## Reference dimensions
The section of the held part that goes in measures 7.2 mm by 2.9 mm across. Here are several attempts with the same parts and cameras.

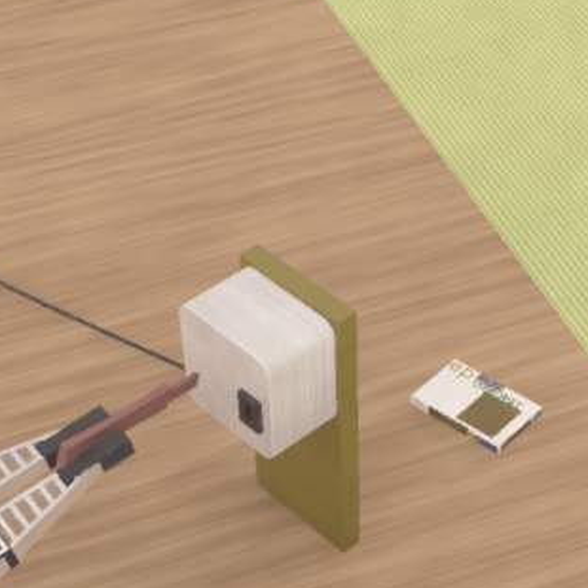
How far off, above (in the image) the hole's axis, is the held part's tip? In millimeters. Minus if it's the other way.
+22.5
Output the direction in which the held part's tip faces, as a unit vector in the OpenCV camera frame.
[0.64, -0.44, 0.63]

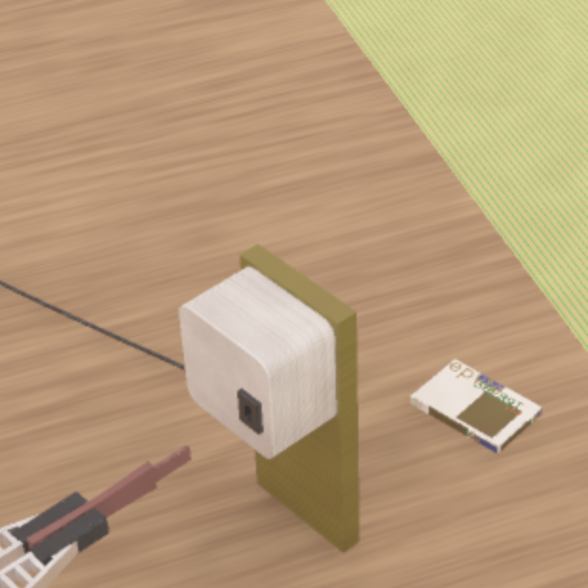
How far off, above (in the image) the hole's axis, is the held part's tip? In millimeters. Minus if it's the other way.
0.0
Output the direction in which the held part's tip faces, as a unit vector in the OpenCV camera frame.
[0.74, -0.50, 0.44]

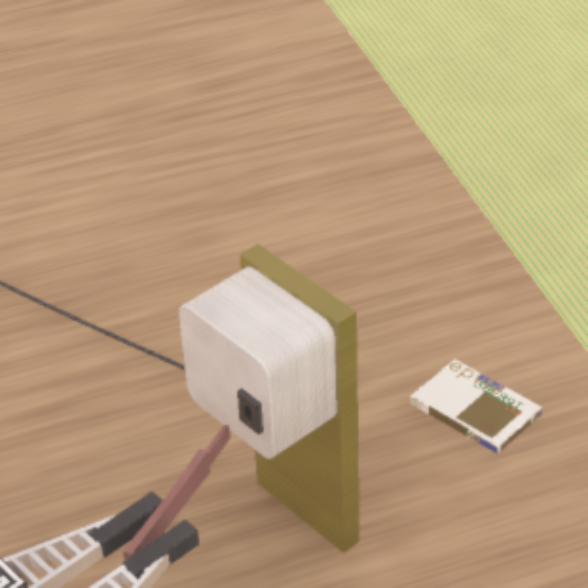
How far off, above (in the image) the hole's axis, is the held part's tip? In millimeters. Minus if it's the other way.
-1.3
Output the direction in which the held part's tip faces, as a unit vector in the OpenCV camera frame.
[0.46, -0.67, 0.58]
